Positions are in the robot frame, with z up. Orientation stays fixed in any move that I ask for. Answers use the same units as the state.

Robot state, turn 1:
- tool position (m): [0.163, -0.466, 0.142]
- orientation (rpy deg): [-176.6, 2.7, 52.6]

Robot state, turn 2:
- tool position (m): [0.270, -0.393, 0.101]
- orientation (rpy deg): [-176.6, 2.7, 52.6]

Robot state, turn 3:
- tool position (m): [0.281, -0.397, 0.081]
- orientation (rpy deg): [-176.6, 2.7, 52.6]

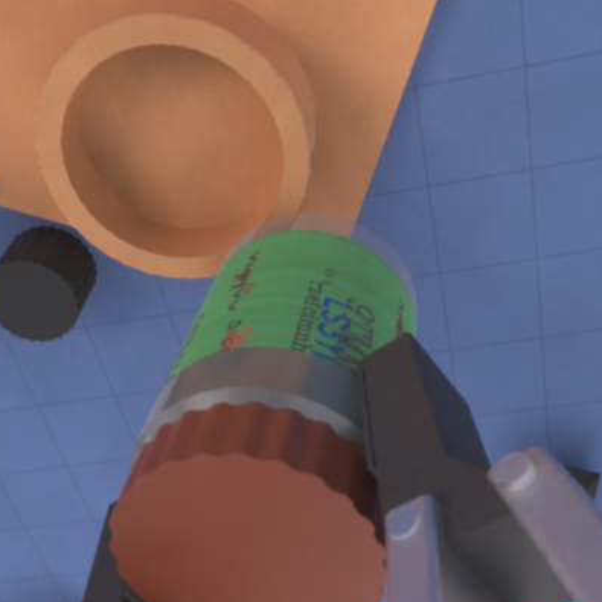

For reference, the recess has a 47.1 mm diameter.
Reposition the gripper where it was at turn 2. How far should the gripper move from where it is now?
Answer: [-0.011, 0.004, 0.020]
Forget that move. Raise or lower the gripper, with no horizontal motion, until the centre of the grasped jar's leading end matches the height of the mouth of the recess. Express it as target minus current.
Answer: [0.000, 0.000, -0.003]
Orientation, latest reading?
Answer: [-176.6, 2.7, 52.6]
